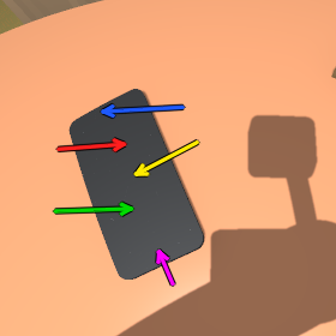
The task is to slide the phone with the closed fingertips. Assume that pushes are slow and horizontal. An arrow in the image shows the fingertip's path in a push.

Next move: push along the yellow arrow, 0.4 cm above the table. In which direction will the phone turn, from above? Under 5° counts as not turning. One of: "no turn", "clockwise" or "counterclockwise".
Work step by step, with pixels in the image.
The push goes from (197, 142) to (136, 174).
In the image, it goes mostly left.
The center of mass is at (129, 178).
The push's line passes through the center of mass.
Pushing left, through the center of mass, slides it with almost no turn.
Answer: no turn
